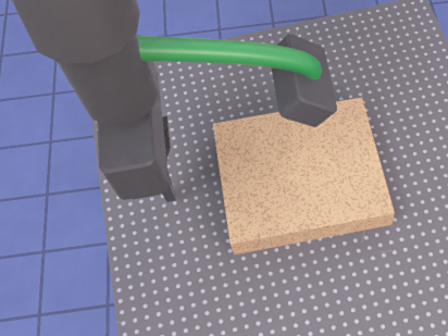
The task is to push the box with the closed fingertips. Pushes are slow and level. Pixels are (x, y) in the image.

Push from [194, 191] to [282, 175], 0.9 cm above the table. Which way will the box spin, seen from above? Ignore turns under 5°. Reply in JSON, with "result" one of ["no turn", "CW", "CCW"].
{"result": "no turn"}
